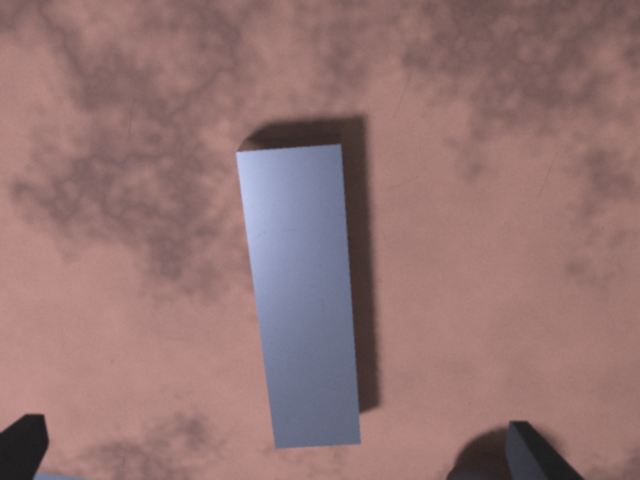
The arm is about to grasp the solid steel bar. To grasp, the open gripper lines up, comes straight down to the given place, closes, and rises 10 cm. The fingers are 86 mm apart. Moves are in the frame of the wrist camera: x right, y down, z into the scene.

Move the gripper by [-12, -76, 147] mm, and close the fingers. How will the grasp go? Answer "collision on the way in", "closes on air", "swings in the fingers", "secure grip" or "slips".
swings in the fingers
